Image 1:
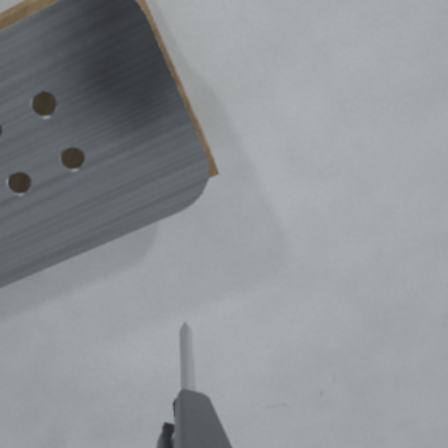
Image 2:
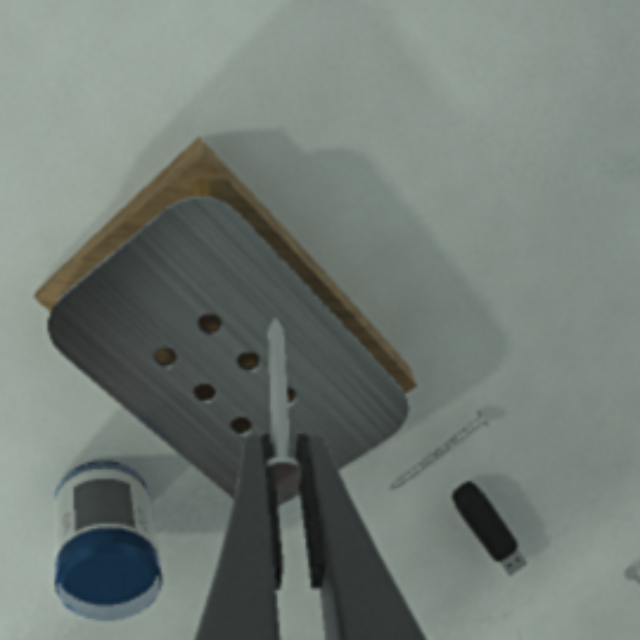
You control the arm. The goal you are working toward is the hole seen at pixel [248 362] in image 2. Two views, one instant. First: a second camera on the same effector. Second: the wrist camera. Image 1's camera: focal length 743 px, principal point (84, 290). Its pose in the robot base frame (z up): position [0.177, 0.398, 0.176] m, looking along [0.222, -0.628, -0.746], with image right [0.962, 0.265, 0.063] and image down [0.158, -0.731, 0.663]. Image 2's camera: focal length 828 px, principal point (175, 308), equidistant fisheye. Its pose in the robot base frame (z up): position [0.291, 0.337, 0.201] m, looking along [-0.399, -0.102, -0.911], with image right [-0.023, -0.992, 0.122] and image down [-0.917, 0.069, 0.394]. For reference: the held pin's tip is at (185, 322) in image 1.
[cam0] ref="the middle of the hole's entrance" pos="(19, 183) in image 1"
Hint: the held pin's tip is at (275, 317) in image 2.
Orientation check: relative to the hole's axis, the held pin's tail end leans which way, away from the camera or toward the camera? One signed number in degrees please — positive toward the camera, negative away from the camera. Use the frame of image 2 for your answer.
-4

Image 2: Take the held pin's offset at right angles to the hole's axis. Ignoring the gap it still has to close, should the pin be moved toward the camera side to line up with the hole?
No

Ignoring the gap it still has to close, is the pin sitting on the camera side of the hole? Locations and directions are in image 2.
Yes
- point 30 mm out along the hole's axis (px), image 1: (4, 240)
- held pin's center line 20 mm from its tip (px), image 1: (187, 378)
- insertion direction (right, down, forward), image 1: [0.03, -0.52, 0.85]
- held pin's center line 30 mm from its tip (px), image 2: (280, 437)
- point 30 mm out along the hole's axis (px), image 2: (254, 441)
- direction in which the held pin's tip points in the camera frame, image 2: [0.07, -0.59, 0.81]
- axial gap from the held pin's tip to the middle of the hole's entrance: 42.0 mm
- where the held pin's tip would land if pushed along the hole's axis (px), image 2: (260, 217)
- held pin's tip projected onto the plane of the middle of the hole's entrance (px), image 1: (170, 228)
